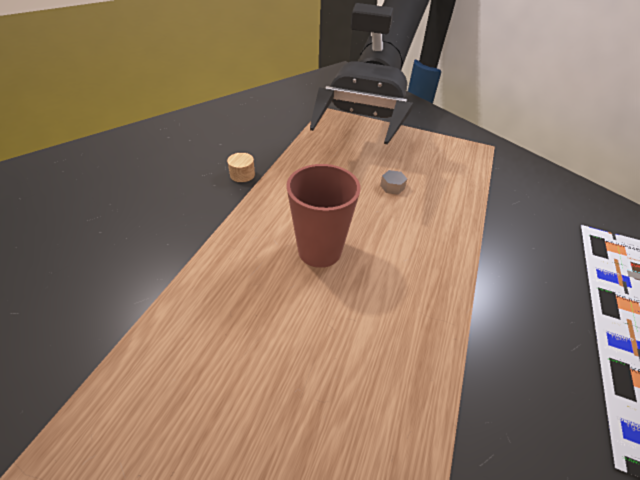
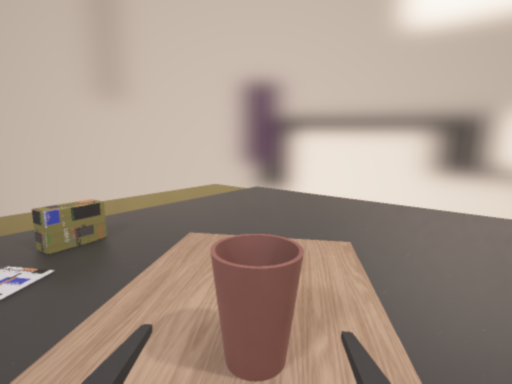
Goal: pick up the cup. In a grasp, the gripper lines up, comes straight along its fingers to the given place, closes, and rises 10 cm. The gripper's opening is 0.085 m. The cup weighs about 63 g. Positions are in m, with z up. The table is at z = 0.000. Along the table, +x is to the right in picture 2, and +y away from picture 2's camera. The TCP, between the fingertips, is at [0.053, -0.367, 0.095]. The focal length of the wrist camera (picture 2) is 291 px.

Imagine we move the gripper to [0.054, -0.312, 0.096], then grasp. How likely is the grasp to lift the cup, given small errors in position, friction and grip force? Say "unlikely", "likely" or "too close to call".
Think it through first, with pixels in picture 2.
Open fingertips: [183, 272] and [316, 276]
Their height above the table: 0.096 m
Way in: clear.
Between the pads: nothing. They close 0.008 m short of it.
Answer: unlikely

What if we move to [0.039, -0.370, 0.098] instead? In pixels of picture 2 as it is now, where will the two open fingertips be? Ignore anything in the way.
[118, 326] and [311, 333]

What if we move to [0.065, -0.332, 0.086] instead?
[194, 304] and [342, 309]
